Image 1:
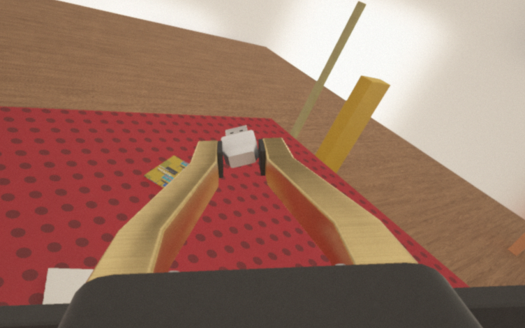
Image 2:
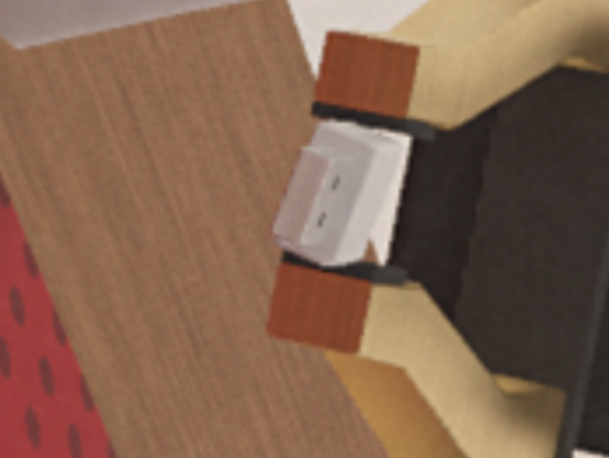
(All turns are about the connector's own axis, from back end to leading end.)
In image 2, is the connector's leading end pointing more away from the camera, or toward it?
Toward
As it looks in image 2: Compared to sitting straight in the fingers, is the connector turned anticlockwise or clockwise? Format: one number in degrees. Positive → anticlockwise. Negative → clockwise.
-11
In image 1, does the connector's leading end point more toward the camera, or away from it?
Away
